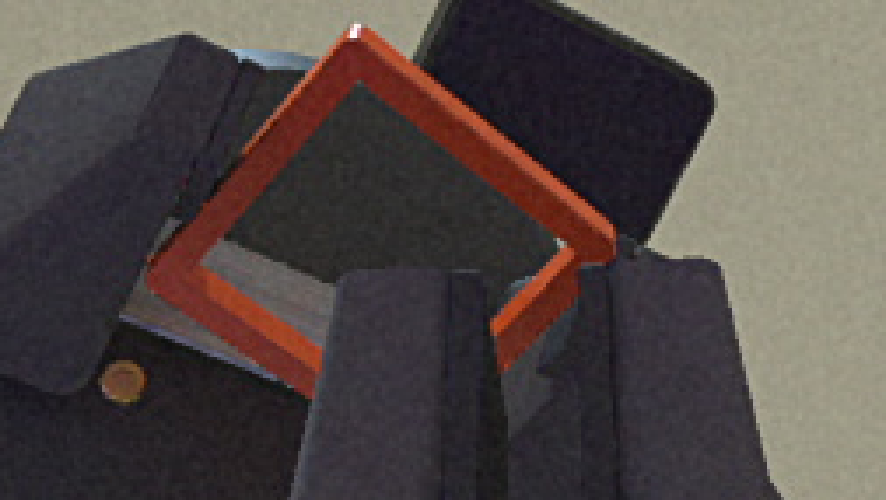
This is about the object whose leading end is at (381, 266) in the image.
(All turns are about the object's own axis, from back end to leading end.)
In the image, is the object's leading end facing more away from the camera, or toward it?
Toward
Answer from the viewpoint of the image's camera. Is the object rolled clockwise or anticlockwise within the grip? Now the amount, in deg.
Clockwise, 13°
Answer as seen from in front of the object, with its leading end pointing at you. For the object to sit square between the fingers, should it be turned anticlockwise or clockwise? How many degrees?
Anticlockwise, 13°
